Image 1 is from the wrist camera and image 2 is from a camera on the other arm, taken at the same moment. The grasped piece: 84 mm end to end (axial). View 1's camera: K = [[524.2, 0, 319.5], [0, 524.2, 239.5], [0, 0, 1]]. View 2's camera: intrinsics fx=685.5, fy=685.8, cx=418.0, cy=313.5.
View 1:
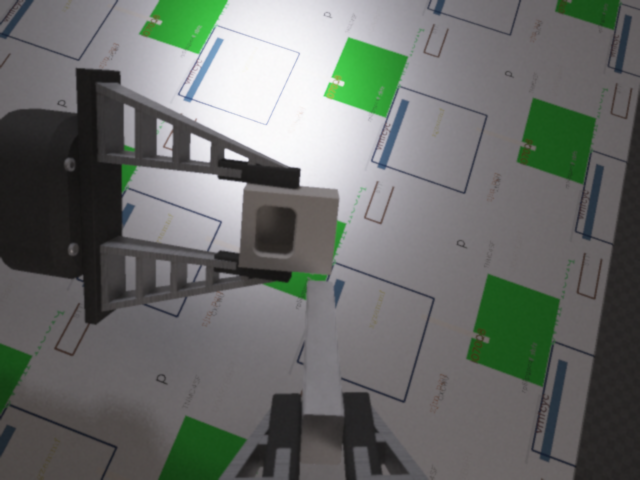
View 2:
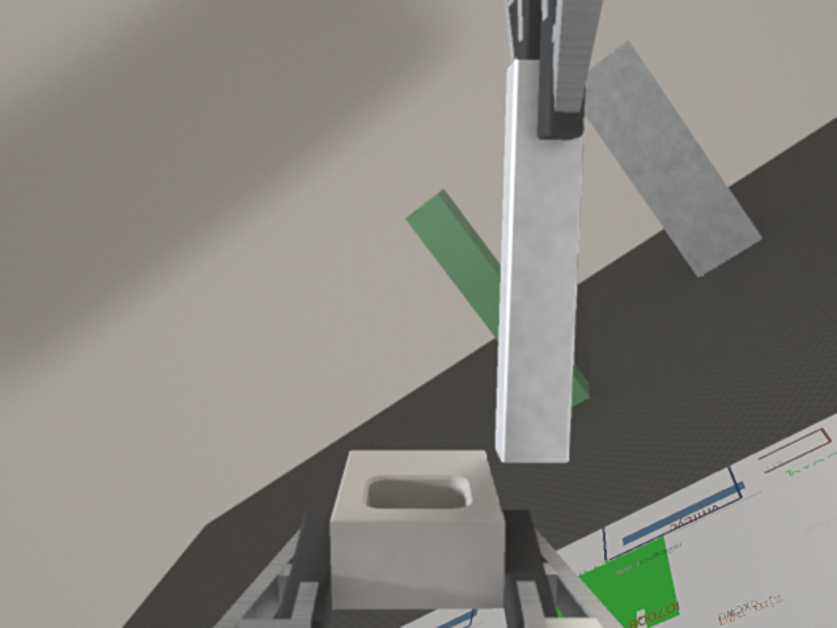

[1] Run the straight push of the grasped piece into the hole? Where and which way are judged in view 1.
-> Not yet. Turn the grasped piece 2 degrees clockwise, as seen from its rear end. Shift the grasped piece 19.2 mm left and 25.9 mm towards the camera. Then slide it straight in.

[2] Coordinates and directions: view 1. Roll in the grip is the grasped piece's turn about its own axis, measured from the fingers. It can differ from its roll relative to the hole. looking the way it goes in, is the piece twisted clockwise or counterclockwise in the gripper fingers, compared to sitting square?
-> clockwise

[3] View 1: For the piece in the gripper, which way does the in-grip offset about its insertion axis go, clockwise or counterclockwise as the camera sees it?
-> clockwise
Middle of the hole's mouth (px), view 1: [274, 231]
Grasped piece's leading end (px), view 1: [319, 298]
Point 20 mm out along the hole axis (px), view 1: [270, 248]
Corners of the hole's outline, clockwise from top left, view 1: [256, 205], [296, 208], [292, 257], [253, 254]
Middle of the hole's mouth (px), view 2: [417, 490]
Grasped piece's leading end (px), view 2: [531, 454]
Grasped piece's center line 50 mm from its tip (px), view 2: [539, 230]
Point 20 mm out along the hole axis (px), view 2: [416, 392]
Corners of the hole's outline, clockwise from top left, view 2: [369, 476], [464, 476], [469, 507], [364, 507]
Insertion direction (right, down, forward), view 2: [0.00, 0.99, 0.15]
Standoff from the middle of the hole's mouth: 0.3 mm
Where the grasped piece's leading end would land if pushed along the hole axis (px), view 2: [530, 455]
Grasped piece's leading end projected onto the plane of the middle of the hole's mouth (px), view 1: [319, 297]

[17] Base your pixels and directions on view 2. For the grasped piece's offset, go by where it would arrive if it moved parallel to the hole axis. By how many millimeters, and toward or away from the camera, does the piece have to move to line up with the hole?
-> 21.8 mm toward the camera.

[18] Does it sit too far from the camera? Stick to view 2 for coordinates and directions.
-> Yes.

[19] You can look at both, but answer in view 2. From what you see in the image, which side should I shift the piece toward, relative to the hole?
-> The left
